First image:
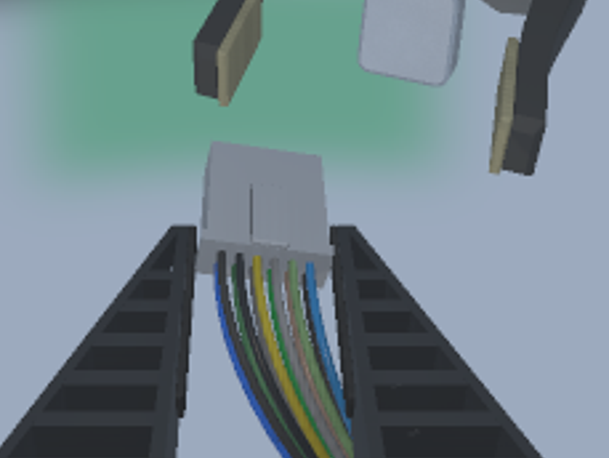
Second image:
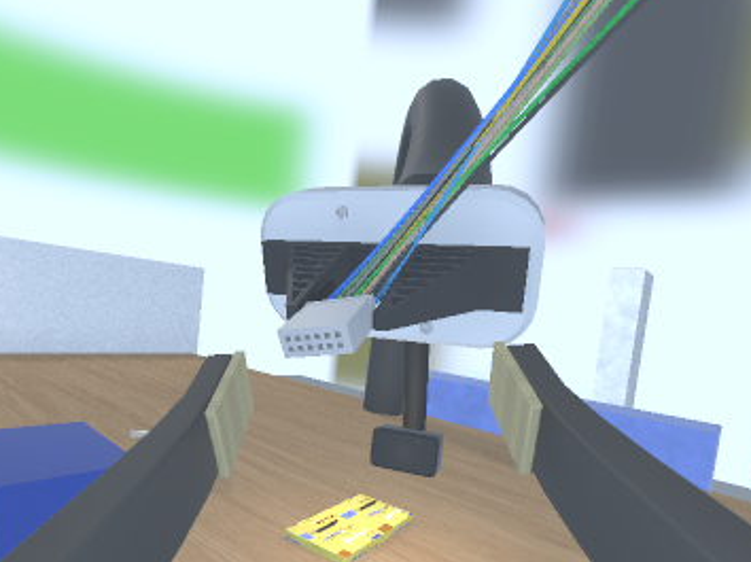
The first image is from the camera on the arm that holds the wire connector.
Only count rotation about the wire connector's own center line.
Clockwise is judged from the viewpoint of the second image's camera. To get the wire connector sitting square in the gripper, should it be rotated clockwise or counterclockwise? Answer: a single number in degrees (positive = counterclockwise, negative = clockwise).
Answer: -11
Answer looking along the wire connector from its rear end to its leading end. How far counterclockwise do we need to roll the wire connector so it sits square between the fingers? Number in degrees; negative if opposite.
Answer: 11
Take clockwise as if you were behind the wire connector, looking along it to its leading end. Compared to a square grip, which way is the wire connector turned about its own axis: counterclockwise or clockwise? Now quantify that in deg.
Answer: clockwise, 11 degrees
